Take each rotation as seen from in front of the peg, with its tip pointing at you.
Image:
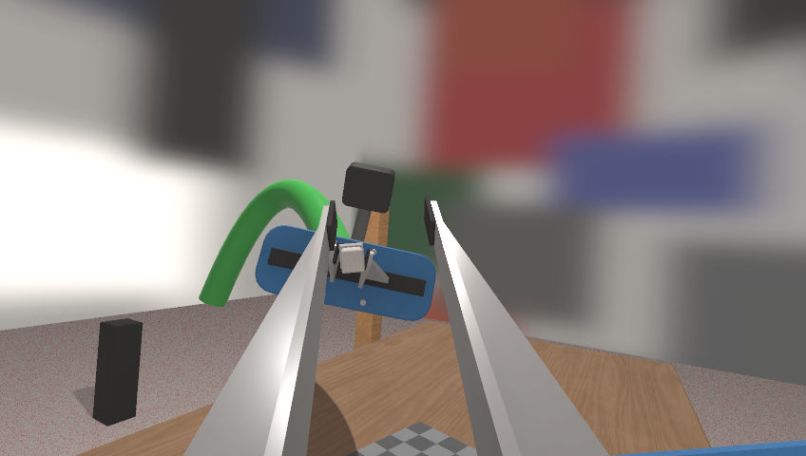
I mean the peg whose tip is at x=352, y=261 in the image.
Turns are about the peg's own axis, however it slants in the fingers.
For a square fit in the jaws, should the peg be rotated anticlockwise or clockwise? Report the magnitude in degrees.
Clockwise, 17°
